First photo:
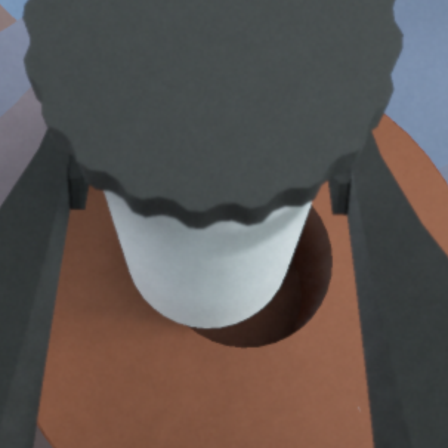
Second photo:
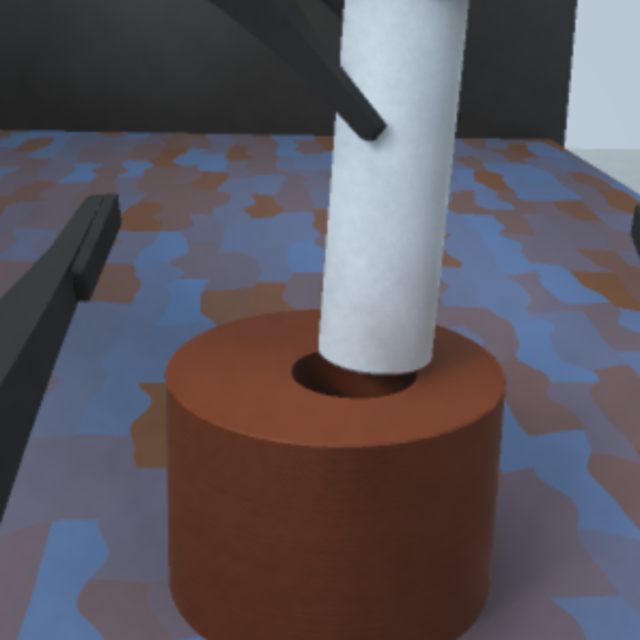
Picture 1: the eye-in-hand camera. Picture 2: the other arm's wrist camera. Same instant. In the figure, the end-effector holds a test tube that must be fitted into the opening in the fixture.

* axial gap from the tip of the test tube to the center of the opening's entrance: 2 mm
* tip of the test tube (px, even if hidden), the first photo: [207, 247]
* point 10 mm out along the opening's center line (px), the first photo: [249, 246]
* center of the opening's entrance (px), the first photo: [244, 258]
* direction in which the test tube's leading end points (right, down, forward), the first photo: [0.00, 0.32, 0.95]
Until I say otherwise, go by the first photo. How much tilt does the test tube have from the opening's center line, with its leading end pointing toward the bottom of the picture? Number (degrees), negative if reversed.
+1.5
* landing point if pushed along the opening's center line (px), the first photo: [207, 249]
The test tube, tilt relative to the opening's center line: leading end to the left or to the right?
right
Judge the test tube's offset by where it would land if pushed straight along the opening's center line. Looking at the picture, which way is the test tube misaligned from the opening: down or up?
Up
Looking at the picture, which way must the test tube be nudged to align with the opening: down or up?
Down
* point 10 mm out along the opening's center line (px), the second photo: [355, 330]
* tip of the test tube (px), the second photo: [374, 355]
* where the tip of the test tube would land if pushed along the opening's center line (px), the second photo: [374, 365]
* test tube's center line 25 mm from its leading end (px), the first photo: [208, 209]
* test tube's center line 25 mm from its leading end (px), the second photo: [384, 250]
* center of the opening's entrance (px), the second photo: [354, 371]
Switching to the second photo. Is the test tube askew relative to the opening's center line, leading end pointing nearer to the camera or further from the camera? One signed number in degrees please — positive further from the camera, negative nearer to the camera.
-1.3
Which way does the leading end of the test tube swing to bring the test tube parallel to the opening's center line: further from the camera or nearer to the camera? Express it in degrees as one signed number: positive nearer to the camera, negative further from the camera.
-1.3
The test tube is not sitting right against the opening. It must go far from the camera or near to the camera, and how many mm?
Near to the camera, by 4 mm.
